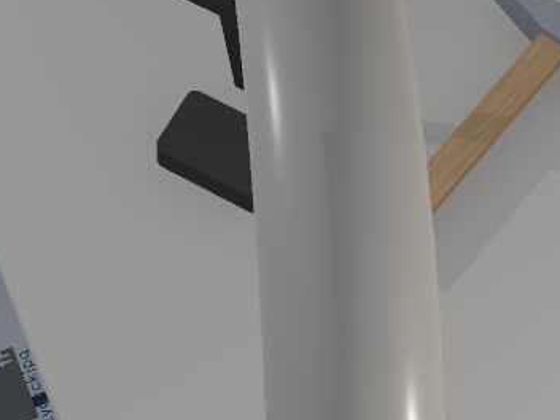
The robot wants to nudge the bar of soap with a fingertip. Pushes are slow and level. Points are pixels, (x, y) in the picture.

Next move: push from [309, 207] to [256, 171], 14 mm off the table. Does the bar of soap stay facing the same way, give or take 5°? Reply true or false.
true
